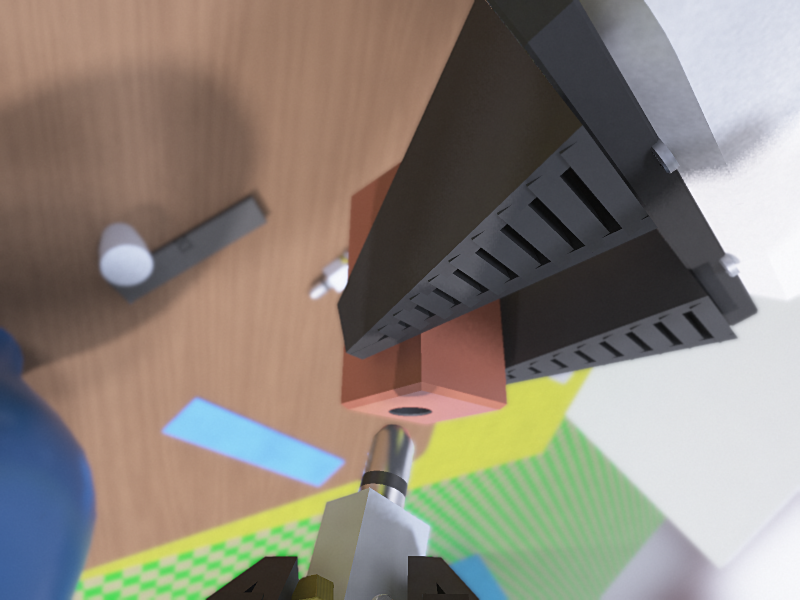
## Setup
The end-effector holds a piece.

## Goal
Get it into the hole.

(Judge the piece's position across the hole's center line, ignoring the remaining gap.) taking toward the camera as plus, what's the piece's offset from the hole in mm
+14.5 mm
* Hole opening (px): [410, 411]
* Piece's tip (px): [395, 432]
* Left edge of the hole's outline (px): [390, 411]
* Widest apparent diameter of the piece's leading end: 30 px
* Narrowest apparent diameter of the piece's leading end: 16 px
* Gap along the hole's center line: 6.4 mm
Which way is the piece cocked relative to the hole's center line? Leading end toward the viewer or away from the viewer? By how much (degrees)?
22 degrees away
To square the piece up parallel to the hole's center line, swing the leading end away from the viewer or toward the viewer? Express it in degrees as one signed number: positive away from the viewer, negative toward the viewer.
-22
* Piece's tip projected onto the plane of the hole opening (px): [395, 392]
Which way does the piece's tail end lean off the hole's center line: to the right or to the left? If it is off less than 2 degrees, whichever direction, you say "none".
Left
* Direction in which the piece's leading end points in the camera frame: [0.18, -0.68, 0.71]
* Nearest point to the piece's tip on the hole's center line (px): [410, 446]
